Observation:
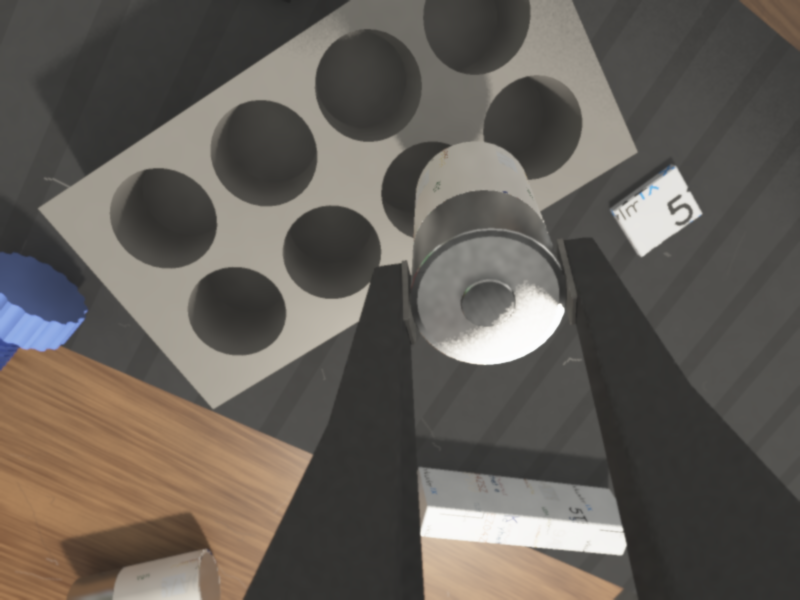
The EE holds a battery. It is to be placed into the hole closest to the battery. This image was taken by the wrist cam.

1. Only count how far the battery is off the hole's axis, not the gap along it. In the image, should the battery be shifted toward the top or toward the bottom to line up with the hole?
Toward the bottom
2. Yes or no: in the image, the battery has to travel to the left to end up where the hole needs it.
Yes
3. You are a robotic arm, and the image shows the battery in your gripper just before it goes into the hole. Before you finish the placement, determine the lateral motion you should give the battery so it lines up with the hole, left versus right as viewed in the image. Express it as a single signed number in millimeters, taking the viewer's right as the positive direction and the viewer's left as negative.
-7.6 mm
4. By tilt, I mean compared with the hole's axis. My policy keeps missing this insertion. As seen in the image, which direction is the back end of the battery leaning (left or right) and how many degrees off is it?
Left, 8.9 degrees
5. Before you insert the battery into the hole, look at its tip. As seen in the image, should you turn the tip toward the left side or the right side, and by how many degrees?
The left side, 8.9 degrees
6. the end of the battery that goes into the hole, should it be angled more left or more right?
left
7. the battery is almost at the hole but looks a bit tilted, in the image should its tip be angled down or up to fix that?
its tip should be angled down.
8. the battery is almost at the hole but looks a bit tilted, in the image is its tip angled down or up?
its tip is angled up.
